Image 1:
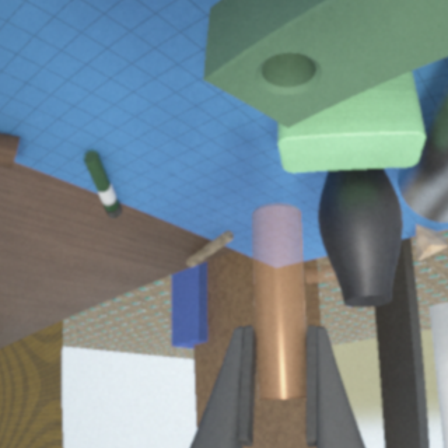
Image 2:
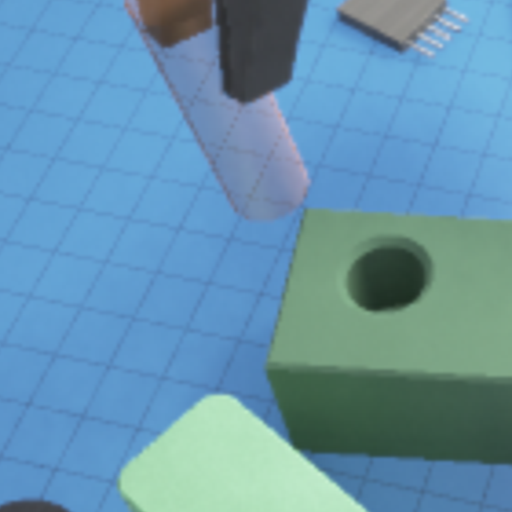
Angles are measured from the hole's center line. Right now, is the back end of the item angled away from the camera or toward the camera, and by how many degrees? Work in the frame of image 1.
Away from the camera, 5.5 degrees

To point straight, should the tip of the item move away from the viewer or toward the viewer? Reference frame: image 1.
away

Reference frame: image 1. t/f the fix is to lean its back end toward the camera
true

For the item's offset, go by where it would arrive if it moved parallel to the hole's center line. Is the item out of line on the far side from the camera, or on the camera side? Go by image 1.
On the far side from the camera, 15.2 mm.

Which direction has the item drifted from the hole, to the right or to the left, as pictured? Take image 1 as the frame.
It has drifted to the left.

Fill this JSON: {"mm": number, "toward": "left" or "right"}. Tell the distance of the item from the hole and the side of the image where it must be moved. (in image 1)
{"mm": 4.8, "toward": "right"}
